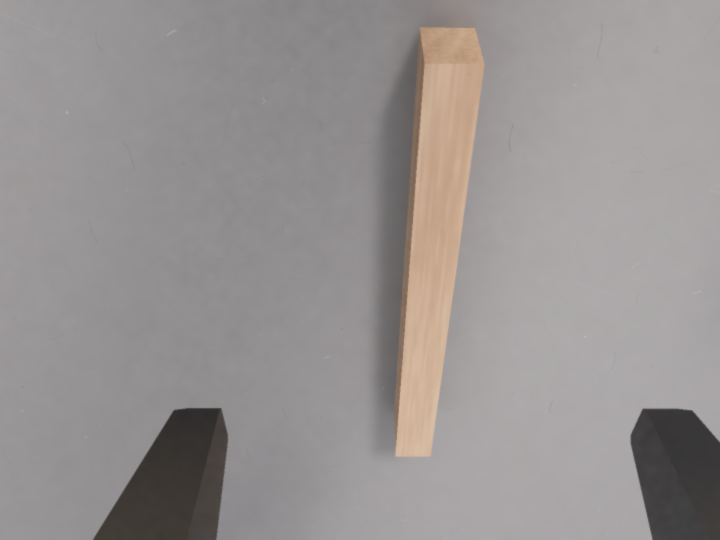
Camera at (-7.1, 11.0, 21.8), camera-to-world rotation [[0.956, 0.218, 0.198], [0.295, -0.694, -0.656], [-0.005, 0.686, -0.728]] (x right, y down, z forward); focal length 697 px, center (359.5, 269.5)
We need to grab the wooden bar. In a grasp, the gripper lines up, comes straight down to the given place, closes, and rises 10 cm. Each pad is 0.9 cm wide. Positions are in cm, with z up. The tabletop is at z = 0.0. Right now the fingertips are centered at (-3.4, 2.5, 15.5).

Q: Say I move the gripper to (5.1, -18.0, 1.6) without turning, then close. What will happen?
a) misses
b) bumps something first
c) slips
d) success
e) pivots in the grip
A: d

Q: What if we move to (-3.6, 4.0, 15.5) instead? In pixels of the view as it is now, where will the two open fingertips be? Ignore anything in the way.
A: (225, 362) and (679, 362)

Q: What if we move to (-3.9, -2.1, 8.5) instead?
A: (217, 295) and (453, 295)

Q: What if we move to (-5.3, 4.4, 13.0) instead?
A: (149, 201) and (552, 201)

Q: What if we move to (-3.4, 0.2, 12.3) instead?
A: (227, 355) and (530, 355)

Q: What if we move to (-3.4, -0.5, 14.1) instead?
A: (209, 445) and (530, 445)

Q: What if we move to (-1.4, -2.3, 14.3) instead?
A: (287, 508) and (578, 509)
